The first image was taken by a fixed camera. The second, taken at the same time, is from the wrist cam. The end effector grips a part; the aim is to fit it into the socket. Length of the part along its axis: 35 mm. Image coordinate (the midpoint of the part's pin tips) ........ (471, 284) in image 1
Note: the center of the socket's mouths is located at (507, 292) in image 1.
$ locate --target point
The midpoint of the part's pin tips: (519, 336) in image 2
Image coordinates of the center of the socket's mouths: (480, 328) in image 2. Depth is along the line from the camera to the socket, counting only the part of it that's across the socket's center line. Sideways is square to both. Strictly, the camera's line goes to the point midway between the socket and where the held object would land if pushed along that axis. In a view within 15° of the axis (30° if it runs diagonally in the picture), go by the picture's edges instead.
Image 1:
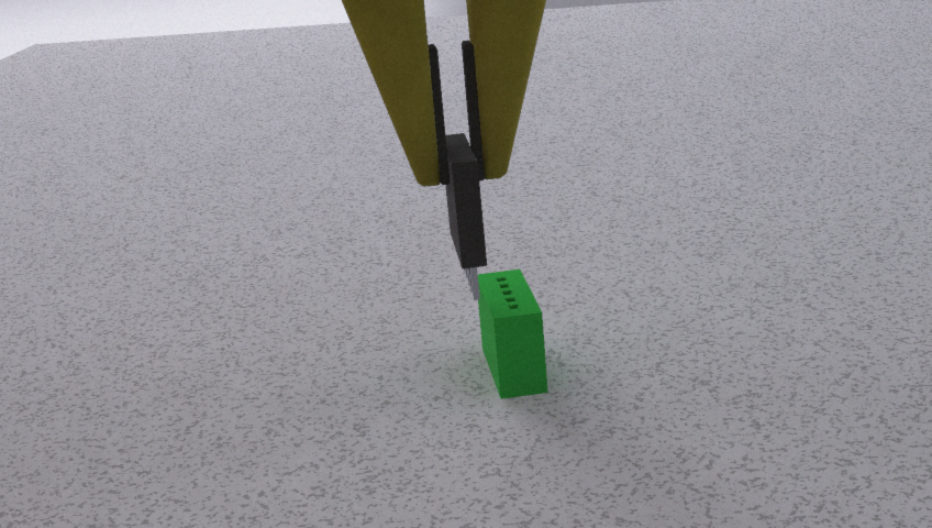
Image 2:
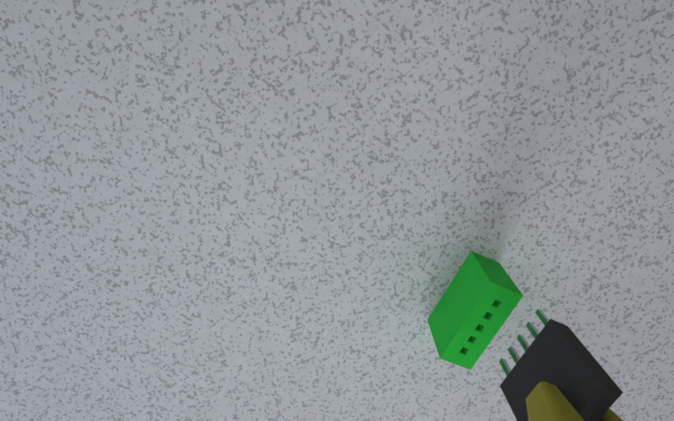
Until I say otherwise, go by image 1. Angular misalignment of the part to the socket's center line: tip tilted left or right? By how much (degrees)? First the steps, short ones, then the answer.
Tip at (471, 284)
30 mm back along its center line: (460, 168)
If it were straight, that would be at (460, 167)
The difference has a component of 0.6 px left
At about 4.15 px/mm, that's 0.6 / 4.15 = 0.1 mm
Its back end leans asin(0.1 / 30) = 0° that way
=> 0°
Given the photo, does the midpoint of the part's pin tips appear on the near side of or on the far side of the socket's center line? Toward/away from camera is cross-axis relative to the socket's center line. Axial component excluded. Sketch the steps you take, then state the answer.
Image 1: tip at (471, 284), socket at (507, 292)
Image 2: tip at (519, 336), socket at (480, 328)
Let g be the gap along the axis, d the offset away from image 1's camera, and s the offset to the right in image 1
s ≈ -8.8 mm
In image 1 it looks 2.9 mm out along the axis: 0.93 g + 0.36 d = 2.9
In image 2 it looks 9.7 mm across the axis (right is positive): -0.86 d - 0.51 s = 9.7
Solving: g = 5.5 mm, d = -6.1 mm
=> Near side
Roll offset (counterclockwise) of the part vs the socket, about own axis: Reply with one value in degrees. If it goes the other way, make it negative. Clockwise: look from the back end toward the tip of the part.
-1
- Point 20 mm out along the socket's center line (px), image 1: (501, 217)
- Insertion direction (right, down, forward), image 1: [0.09, 0.94, 0.33]
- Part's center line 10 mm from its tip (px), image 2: (533, 358)
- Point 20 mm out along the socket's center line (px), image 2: (502, 371)
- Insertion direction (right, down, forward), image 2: [-0.02, -0.37, 0.93]
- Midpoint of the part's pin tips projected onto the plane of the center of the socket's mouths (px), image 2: (513, 326)
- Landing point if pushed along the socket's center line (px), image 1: (473, 304)
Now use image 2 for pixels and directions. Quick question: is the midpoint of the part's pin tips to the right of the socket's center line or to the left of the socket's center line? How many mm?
Right, 9.5 mm
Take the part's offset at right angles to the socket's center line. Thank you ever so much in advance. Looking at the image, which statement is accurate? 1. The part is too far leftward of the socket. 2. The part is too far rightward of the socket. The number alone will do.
2
